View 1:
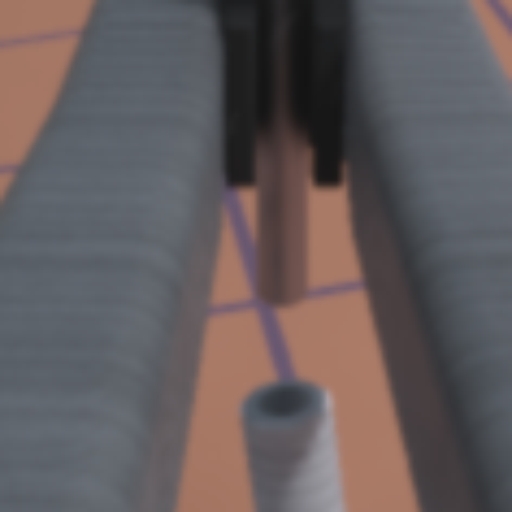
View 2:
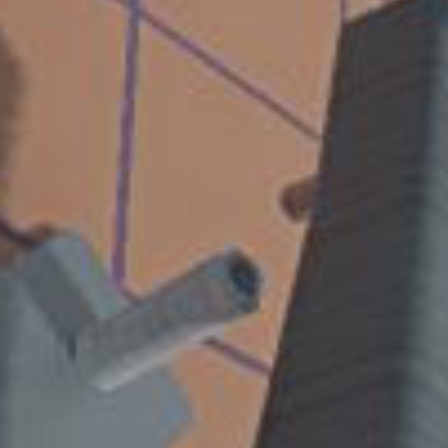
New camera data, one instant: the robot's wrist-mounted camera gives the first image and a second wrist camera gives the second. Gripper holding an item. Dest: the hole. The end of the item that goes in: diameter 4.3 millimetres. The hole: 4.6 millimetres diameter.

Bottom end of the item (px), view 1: (281, 300)
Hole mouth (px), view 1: (284, 401)
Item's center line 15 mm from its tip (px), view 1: (281, 141)
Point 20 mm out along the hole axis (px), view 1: (255, 186)
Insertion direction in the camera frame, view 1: [0.12, 0.96, 0.27]
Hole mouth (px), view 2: (244, 278)
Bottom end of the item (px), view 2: (287, 207)
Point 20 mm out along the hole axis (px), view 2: (386, 198)
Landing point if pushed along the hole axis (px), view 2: (253, 226)
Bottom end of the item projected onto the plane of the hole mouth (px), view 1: (288, 351)
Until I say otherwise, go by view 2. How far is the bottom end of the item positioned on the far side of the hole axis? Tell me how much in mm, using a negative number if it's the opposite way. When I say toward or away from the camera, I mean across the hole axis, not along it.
6.6
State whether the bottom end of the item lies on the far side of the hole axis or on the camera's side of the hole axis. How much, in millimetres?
6.6 mm to the far side
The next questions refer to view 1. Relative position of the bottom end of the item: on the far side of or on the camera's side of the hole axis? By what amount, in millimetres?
7.9 mm to the far side
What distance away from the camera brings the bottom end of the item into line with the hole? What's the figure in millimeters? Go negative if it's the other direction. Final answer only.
-7.9
